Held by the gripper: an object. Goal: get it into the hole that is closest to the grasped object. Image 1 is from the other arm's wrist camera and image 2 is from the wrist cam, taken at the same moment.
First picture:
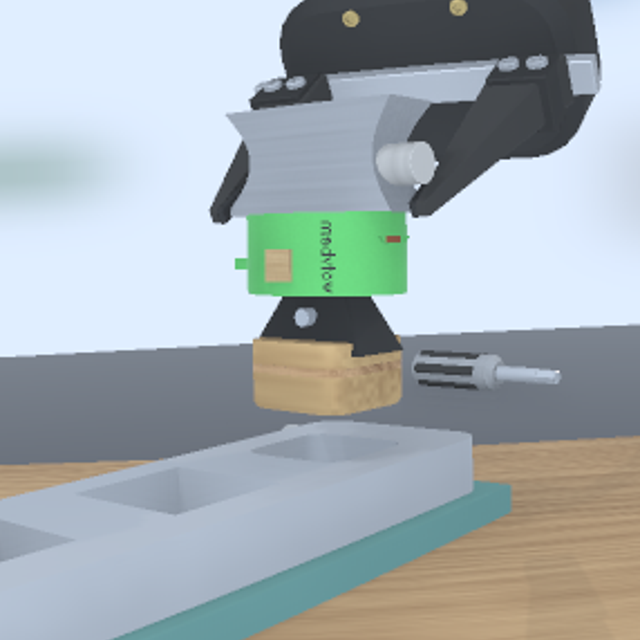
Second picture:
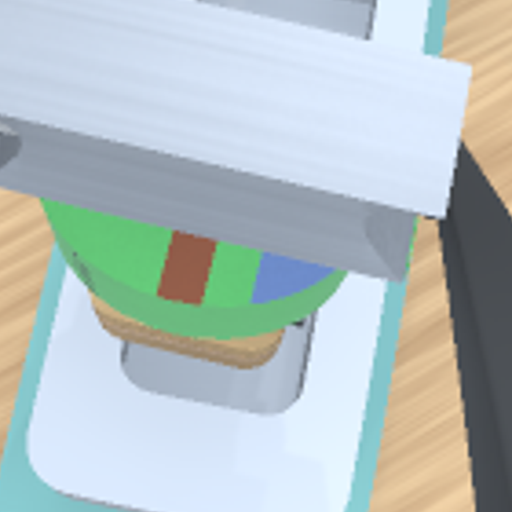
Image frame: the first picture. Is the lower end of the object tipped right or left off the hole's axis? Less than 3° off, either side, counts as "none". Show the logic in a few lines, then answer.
Lower end at (328, 403)
50 mm back along its center line: (325, 199)
If it were straight, that would be at (321, 199)
The difference has a component of 3.2 px right
At about 4.11 px/mm, that's 3.2 / 4.11 = 0.8 mm
Its top leans asin(0.8 / 50) = 1° that way, so its lower end points left
Answer: none
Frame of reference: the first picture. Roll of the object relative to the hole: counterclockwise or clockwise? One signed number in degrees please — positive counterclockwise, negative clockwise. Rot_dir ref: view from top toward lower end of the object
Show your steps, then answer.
Across its lower end, its midline runs from (286, 399) to (372, 408)
Matched to the hole, that would run from (285, 399) to (373, 408)
So it's rolled about 2° clockwise
Answer: -2
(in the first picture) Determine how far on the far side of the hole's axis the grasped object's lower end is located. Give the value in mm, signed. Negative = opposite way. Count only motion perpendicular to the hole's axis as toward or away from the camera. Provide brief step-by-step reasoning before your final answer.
The first picture: lower end at (328, 403), hole at (325, 447)
The second picture: lower end at (202, 267), hole at (223, 314)
Let g be the gap along the axis, d the offset away from the first picture's camera, and s the offset to the right in the first picture
s ≈ 1.1 mm
In the first picture it looks 10.6 mm out along the axis: 0.98 g + 0.19 d = 10.6
In the second picture it looks 6.8 mm out along the axis: 0.22 g - 0.79 d - 0.57 s = 6.8
Solving: g = 12.0 mm, d = -6.1 mm
Answer: -6.1
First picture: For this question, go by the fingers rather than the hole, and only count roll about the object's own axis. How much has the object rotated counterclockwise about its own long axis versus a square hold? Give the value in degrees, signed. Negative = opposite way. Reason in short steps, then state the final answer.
Across its lower end, its midline runs from (286, 399) to (372, 408)
Square in the fingers, that would run from (280, 400) to (378, 407)
So it's rolled about 12° clockwise
Answer: -12
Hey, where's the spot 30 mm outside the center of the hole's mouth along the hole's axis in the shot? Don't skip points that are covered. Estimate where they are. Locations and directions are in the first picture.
(321, 329)
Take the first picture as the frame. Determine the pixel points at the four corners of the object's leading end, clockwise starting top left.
(249, 406), (321, 392), (406, 401), (335, 417)
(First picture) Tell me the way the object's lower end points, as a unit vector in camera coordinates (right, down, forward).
[0.01, 0.99, 0.13]
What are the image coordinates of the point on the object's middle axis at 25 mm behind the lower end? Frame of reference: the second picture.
(203, 220)
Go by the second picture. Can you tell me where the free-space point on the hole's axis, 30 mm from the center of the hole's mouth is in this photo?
(231, 267)
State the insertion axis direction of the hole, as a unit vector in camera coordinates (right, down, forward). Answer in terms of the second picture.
[-0.03, 0.32, 0.95]
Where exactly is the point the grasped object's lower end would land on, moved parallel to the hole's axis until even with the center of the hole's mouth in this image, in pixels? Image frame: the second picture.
(201, 285)
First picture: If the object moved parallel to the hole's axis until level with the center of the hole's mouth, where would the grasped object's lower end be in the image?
(329, 451)
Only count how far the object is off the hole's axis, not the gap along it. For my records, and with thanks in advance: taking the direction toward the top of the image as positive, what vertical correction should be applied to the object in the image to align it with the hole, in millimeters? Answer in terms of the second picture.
-4.8 mm
